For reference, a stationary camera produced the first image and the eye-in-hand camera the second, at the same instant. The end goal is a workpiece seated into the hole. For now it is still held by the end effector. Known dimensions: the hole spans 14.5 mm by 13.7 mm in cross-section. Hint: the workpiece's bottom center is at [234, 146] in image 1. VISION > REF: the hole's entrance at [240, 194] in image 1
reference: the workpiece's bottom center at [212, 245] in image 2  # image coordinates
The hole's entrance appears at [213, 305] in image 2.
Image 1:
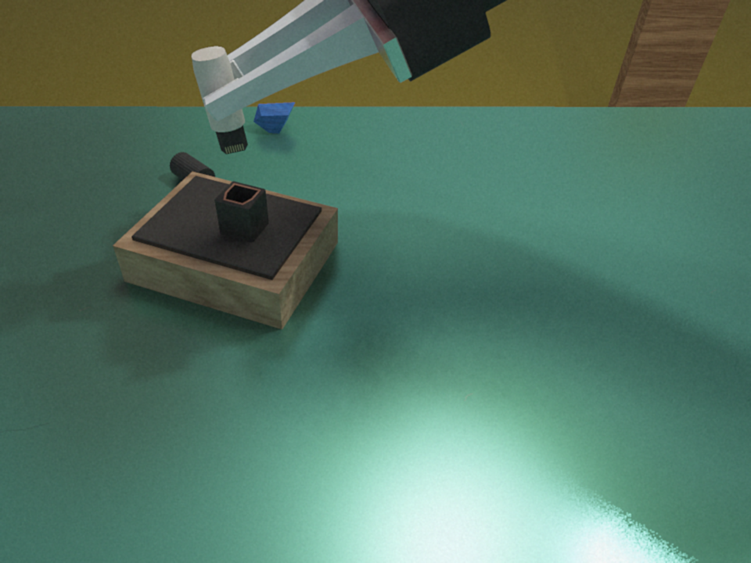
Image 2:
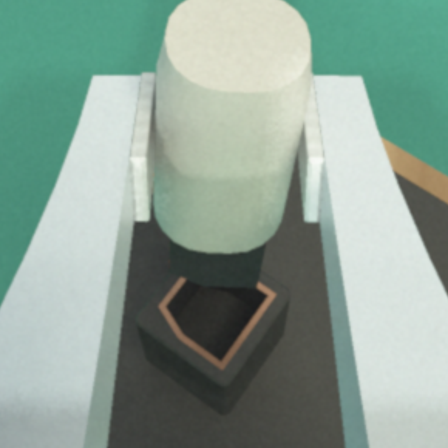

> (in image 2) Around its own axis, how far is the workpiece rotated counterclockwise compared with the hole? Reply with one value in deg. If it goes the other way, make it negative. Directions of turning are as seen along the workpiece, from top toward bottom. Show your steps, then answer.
Across its bottom, its midline runs from [169, 244] to [255, 247]
Matched to the hole, that would run from [178, 222] to [248, 269]
So it's rolled about 35° counterclockwise
Answer: 35
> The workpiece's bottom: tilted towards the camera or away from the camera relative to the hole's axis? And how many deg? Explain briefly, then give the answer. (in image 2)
Bottom at [212, 245]
30 mm back along its center line: [227, 129]
If it were straight, that would be at [210, 155]
The difference has a component of 26.0 px away from the camera
At about 7.05 px/mm, that's 26.0 / 7.05 = 3.7 mm
Its top leans asin(3.7 / 30) = 7° that way, so its bottom points towards the camera
Answer: towards, 7 degrees
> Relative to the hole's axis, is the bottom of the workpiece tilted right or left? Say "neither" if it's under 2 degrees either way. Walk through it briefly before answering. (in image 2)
Bottom at [212, 245]
30 mm back along its center line: [227, 129]
If it were straight, that would be at [210, 155]
The difference has a component of 18.0 px right
At about 7.96 px/mm, that's 18.0 / 7.96 = 2.3 mm
Its top leans asin(2.3 / 30) = 4° that way, so its bottom points left
Answer: left
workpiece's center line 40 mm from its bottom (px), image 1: [212, 69]
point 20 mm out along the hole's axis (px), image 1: [236, 162]
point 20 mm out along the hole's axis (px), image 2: [212, 265]
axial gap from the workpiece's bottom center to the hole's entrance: 29.0 mm
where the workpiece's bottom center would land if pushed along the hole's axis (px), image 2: [214, 307]
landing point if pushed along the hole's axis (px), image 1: [240, 194]
